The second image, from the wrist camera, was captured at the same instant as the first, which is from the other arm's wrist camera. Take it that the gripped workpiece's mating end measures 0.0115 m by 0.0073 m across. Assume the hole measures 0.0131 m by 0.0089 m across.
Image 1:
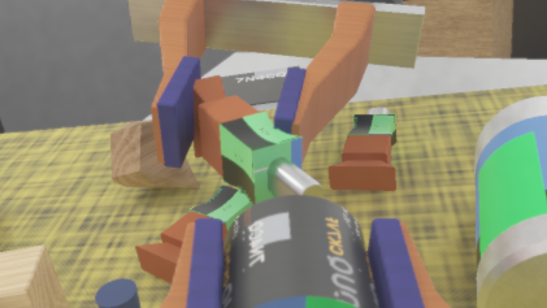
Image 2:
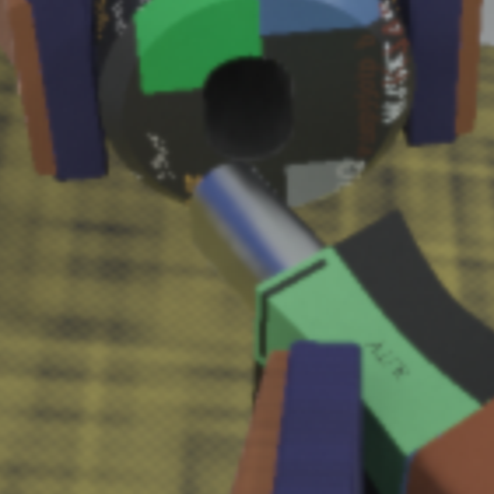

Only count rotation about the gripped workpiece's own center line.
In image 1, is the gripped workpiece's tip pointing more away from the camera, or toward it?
toward

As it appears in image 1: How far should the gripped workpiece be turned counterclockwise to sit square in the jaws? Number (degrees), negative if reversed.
-5
